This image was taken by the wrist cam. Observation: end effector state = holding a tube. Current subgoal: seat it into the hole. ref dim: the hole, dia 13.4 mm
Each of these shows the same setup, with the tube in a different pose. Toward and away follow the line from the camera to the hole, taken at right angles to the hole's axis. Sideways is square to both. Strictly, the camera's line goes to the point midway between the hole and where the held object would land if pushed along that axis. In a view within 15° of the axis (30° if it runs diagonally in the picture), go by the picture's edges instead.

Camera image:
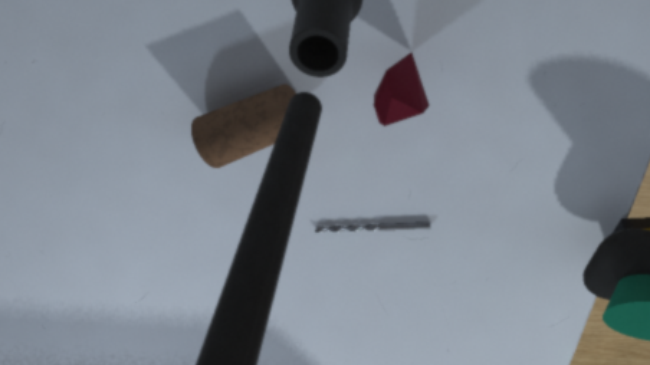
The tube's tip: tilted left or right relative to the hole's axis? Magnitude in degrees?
right, 3 degrees
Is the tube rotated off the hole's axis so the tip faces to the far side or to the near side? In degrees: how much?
far side, 13 degrees
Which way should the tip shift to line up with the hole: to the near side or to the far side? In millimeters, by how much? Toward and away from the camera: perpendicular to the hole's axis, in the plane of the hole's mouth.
far side, 1.3 mm
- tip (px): (305, 107)
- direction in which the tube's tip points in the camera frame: [0.00, -0.50, 0.87]

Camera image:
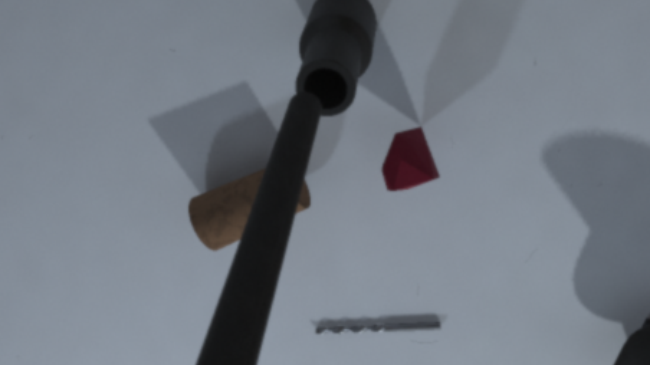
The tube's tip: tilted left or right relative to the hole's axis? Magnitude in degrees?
0 degrees
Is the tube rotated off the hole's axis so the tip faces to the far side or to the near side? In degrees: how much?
0 degrees
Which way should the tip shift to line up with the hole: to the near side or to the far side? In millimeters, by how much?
near side, 1.7 mm
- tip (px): (305, 107)
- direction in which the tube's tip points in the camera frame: [0.00, -0.50, 0.87]

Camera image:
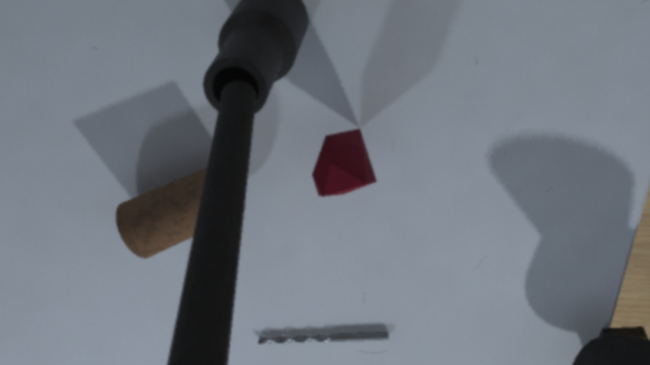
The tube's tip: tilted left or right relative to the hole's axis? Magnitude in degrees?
left, 7 degrees
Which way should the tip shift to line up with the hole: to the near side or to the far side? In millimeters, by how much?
near side, 1.1 mm
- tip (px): (239, 96)
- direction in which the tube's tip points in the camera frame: [-0.13, -0.52, 0.85]

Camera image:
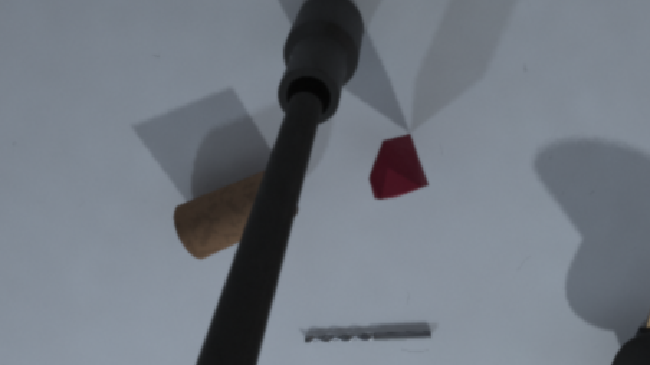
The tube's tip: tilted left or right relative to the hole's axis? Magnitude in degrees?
0 degrees
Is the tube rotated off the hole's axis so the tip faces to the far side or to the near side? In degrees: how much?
0 degrees
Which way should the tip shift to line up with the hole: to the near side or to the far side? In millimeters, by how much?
0.0 mm
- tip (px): (305, 107)
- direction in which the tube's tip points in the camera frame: [0.00, -0.50, 0.87]

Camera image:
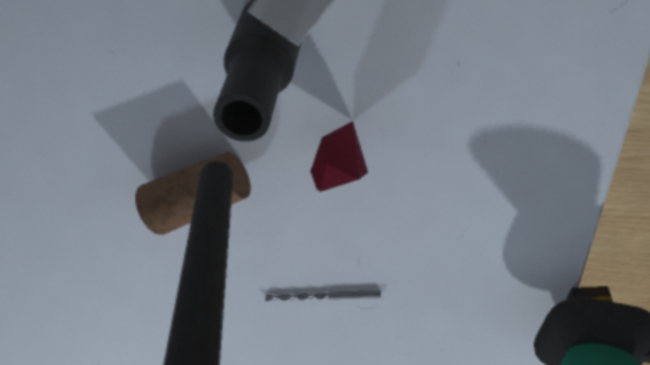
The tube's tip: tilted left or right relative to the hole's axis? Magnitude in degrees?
left, 4 degrees
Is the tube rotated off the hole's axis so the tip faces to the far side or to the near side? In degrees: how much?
far side, 19 degrees
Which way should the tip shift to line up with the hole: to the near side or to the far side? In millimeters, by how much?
near side, 3.2 mm
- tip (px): (216, 176)
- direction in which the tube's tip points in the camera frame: [-0.19, -0.36, 0.92]

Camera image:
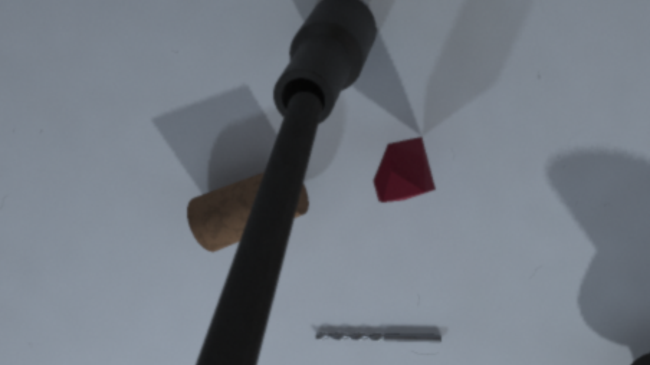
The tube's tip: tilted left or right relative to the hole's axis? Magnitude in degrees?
left, 4 degrees
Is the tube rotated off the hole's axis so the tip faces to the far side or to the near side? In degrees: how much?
far side, 3 degrees
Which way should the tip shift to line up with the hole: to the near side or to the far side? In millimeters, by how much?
far side, 2.2 mm
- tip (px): (305, 107)
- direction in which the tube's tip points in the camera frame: [0.00, -0.50, 0.87]

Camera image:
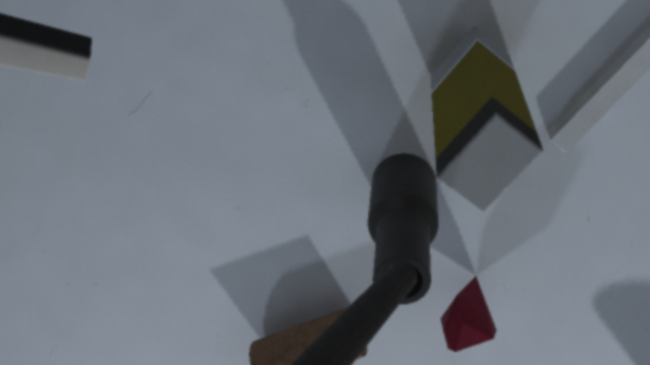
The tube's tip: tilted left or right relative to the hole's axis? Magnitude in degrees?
right, 11 degrees
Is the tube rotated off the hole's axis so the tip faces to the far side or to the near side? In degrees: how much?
far side, 20 degrees
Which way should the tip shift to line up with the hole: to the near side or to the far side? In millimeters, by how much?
far side, 4.3 mm
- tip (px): (401, 276)
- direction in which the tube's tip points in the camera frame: [0.19, -0.14, 0.97]

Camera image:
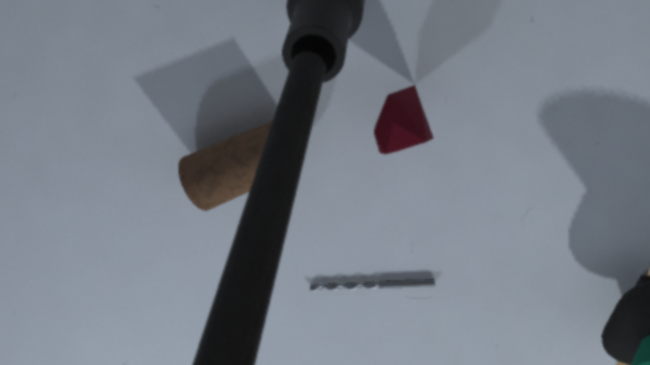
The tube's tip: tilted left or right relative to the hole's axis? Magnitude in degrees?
right, 1 degree
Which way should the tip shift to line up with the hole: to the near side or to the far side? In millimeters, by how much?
far side, 1.6 mm
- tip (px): (308, 67)
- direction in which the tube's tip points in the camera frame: [0.01, -0.57, 0.82]
